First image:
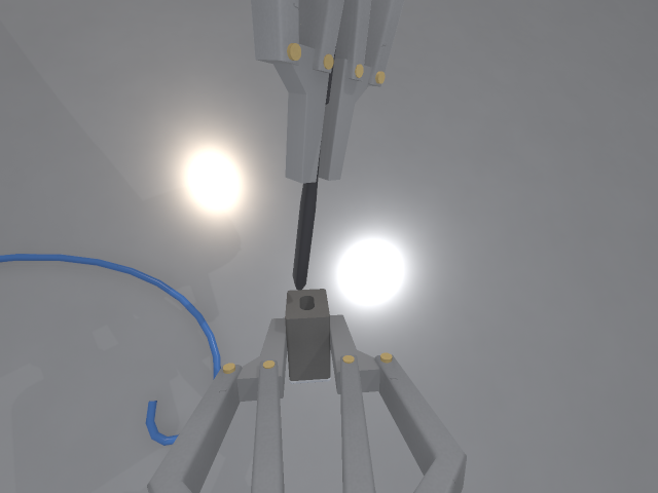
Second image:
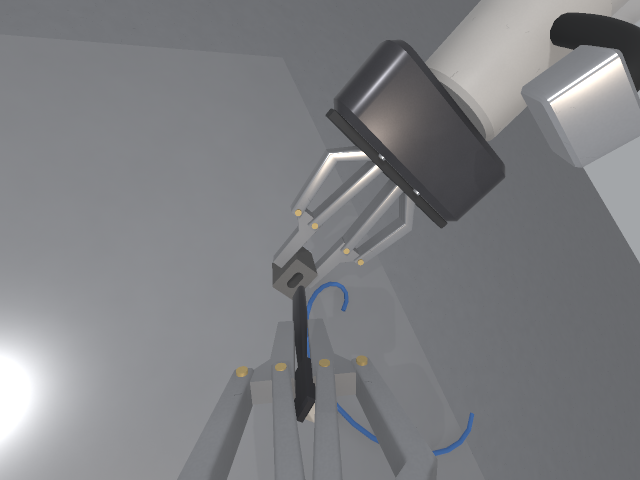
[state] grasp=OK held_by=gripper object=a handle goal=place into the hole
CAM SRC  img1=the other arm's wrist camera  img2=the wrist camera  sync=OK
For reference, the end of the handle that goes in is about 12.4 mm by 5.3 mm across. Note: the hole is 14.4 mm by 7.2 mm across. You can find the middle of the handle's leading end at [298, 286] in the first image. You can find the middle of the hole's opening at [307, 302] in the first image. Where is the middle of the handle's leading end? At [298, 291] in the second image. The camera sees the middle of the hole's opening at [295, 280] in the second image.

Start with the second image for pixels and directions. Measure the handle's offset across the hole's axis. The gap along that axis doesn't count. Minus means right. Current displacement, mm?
-1 mm
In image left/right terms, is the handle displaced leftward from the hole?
No
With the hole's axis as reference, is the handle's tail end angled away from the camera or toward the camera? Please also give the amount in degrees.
Toward, 9°
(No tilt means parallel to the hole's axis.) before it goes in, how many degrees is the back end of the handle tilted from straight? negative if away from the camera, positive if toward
+9°
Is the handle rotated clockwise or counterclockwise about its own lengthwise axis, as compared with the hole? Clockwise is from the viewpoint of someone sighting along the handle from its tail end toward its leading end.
Counterclockwise
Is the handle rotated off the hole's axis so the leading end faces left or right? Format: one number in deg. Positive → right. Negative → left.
2
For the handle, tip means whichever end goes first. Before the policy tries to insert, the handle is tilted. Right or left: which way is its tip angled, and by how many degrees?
Right, 2 degrees
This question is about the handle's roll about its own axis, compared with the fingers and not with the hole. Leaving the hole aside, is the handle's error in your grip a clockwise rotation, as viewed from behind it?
Yes
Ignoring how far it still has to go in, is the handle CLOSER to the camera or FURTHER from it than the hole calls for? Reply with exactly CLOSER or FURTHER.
FURTHER
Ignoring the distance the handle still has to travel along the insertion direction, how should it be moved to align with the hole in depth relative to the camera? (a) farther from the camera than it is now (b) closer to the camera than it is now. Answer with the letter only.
b
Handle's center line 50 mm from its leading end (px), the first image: [309, 187]
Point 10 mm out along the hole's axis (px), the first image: [306, 284]
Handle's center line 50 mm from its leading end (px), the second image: [300, 327]
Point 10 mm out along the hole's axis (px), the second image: [296, 287]
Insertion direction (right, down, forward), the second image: [-0.15, -0.38, 0.91]
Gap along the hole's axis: 8 mm
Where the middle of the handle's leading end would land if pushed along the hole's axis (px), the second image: [297, 284]
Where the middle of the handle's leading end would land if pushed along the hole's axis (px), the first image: [299, 301]
